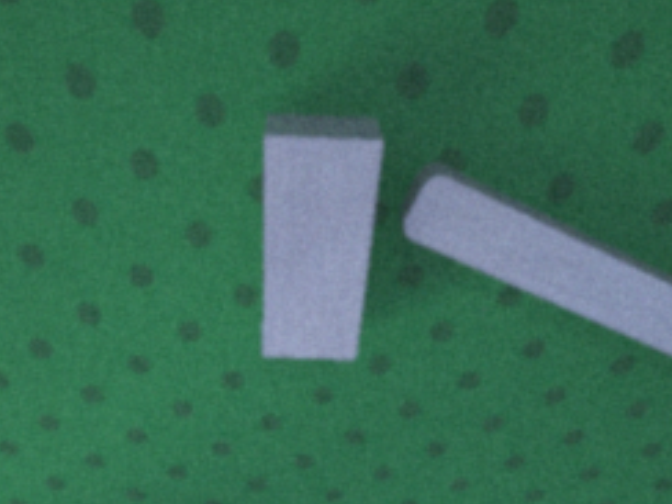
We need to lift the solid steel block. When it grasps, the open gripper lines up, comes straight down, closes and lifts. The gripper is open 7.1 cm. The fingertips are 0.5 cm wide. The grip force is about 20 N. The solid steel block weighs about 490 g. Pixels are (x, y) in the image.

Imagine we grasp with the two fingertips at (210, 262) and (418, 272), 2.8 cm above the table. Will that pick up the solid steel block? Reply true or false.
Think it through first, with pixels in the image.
Way in: clear.
Between the pads: nothing. They close 0.5 cm short of it.
Answer: false
